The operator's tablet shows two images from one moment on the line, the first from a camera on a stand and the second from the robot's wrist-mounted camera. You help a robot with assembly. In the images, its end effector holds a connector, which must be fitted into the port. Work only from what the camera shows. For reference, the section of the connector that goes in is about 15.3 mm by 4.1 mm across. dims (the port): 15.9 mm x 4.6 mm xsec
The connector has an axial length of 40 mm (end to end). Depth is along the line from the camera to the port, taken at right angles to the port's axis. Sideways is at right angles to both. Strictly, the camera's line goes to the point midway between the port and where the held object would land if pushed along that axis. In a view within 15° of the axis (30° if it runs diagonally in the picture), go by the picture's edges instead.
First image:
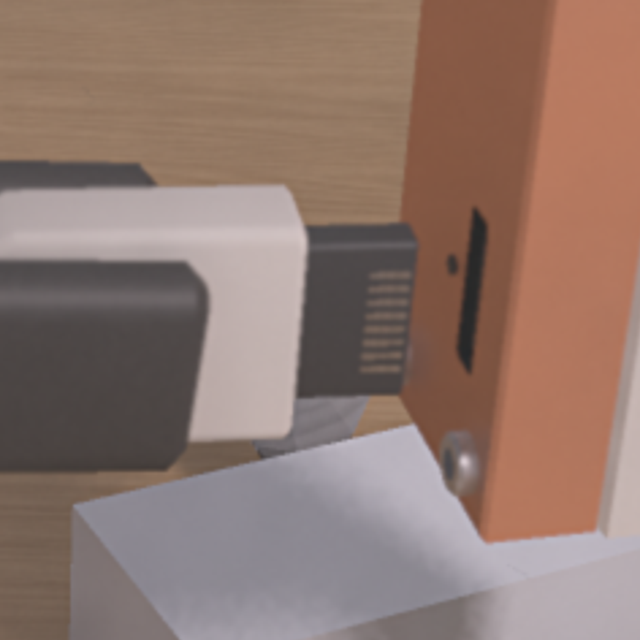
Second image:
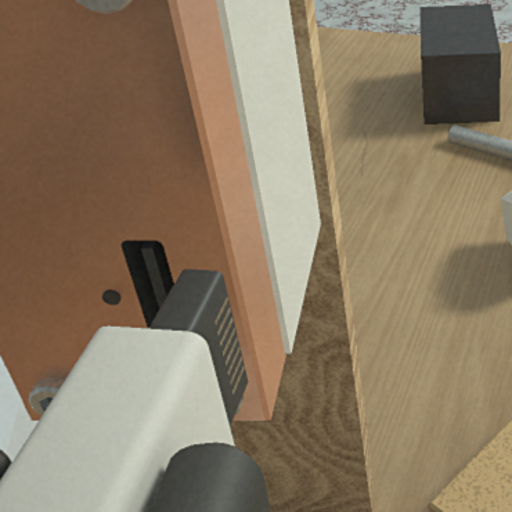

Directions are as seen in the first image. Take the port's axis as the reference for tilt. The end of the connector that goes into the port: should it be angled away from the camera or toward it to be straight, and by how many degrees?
Away from the camera, 5°
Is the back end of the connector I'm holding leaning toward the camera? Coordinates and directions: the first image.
No.
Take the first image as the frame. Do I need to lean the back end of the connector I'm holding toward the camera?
Yes.
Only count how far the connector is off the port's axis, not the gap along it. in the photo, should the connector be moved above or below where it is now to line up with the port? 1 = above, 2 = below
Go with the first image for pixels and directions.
1
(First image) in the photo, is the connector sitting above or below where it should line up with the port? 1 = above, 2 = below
2
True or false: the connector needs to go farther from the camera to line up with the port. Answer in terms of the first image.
True
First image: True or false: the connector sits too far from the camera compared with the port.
False
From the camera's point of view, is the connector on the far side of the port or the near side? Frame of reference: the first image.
The near side
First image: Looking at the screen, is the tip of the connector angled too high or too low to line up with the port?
Too low
